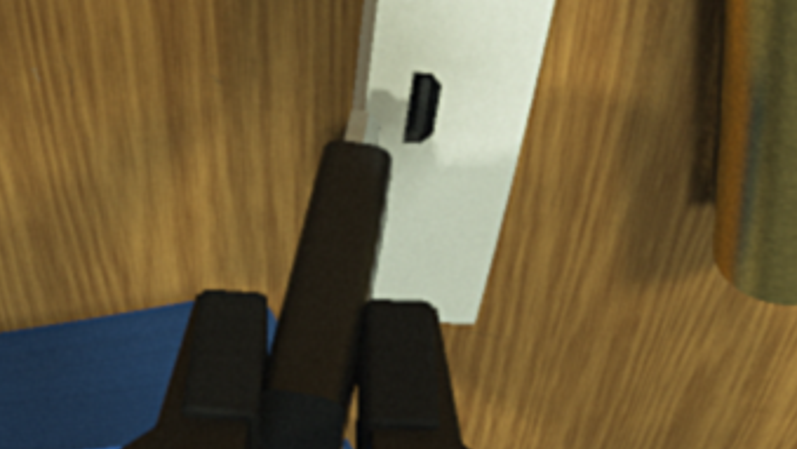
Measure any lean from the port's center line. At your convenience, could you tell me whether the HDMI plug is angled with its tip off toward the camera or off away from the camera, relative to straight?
Toward

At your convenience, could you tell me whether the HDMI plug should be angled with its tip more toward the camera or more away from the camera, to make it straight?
Away

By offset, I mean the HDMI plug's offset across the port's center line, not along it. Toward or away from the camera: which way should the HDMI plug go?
Away from the camera

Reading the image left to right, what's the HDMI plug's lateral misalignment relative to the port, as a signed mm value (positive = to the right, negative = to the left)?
-9.3 mm

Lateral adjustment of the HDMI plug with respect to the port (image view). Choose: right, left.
Right

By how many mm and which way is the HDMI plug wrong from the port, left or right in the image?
9.3 mm left

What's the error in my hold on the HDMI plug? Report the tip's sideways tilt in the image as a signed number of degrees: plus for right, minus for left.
8°

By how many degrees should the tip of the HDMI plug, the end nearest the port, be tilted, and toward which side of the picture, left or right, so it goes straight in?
8° to the left
